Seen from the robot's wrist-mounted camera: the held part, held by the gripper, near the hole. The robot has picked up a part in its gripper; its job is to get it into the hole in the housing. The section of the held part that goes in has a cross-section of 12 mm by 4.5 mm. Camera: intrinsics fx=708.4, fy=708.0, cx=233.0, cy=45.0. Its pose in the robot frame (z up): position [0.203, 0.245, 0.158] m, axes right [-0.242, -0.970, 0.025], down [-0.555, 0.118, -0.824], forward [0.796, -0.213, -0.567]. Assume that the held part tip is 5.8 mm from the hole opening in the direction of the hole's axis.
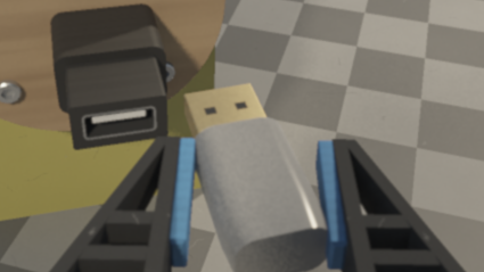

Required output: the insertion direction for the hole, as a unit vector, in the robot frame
[1.00, 0.00, 0.00]
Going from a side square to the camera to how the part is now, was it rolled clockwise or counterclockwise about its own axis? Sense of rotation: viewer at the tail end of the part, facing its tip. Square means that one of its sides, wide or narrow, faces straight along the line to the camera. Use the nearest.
clockwise
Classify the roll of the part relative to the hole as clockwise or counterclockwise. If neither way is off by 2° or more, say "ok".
ok
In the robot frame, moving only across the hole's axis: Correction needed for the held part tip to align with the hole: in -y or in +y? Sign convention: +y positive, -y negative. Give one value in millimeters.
17
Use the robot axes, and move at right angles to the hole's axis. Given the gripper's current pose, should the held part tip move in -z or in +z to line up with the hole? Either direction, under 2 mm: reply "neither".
-z
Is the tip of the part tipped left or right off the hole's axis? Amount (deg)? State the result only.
2° left
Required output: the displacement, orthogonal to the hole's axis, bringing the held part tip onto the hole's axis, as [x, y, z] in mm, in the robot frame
[0.0, 16.9, -7.5]
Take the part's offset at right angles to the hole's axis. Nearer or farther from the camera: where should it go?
farther
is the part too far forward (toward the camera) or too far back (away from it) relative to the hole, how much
too far forward, 5 mm
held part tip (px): (217, 97)
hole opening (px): (119, 123)
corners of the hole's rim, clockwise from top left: (83, 117), (153, 107), (154, 128), (86, 138)
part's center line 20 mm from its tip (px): (250, 177)
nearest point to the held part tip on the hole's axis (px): (123, 143)
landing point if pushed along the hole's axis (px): (210, 78)
